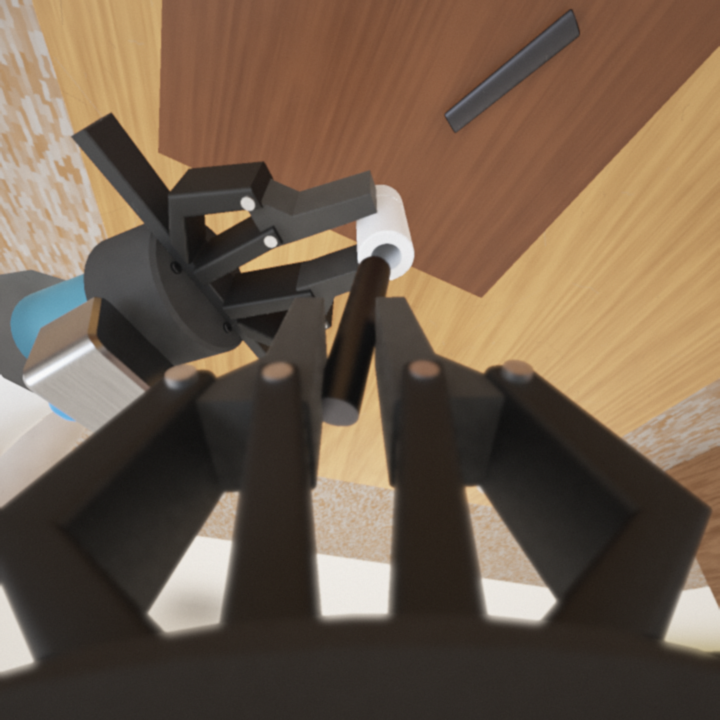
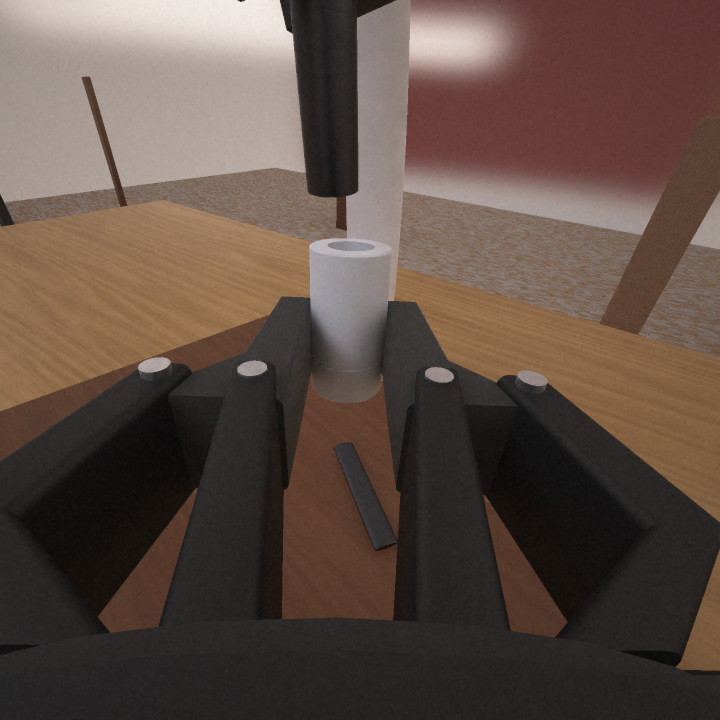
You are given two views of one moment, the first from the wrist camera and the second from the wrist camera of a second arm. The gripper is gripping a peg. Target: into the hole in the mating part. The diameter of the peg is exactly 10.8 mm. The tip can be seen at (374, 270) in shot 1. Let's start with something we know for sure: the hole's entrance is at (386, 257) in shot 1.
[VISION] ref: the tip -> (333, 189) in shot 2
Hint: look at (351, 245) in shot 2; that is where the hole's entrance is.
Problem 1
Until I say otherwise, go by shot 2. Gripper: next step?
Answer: Tilt the peg's rear end 4° right and 12° to the far side, pivoting on its tip. Shift the peg 4 mm right and 3 mm to the far side. Then slide it straight in.
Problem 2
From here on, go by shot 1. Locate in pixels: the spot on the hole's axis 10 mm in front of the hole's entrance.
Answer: (388, 274)
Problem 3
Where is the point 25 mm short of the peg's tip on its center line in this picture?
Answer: (360, 322)
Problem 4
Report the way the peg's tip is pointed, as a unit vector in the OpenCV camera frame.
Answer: [0.18, -0.73, 0.66]
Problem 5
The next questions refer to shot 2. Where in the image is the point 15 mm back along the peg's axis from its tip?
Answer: (328, 103)
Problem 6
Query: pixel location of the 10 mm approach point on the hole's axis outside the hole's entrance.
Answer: (352, 199)
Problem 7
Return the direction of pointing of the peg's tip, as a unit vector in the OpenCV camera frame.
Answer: [0.01, 0.76, 0.64]
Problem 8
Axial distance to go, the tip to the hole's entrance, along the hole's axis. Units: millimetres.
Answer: 12 mm
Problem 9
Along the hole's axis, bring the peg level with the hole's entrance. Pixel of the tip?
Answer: (332, 248)
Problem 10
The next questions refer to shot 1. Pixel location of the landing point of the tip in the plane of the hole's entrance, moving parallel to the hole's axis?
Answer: (372, 250)
